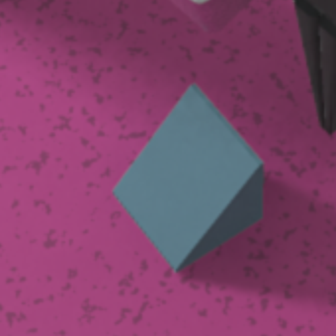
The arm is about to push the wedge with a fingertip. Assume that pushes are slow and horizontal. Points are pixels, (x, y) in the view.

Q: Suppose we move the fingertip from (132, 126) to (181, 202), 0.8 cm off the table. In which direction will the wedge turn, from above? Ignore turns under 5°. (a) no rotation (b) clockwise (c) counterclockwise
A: c
